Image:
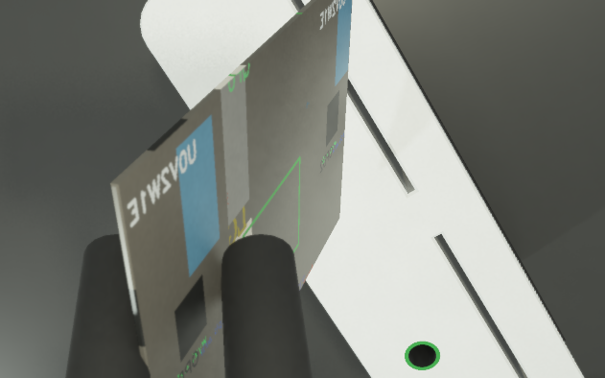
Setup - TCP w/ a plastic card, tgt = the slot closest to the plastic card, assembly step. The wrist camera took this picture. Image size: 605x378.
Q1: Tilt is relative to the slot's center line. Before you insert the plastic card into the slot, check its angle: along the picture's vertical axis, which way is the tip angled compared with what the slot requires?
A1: Up
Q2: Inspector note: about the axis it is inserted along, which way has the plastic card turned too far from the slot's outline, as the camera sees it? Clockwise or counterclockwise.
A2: clockwise
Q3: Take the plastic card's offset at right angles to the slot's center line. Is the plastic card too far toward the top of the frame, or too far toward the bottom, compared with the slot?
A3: Too far toward the bottom
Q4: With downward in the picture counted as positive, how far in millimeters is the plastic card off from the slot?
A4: +0.6 mm
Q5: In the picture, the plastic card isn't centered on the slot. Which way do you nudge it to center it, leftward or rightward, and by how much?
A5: Rightward, 1.3 mm
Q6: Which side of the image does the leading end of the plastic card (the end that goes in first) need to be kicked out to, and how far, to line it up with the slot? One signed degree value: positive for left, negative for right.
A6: 14.0°
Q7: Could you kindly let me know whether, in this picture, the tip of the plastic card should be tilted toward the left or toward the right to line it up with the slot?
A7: The tip should be tilted toward the left.
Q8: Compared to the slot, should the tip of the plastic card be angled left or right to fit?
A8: Left.
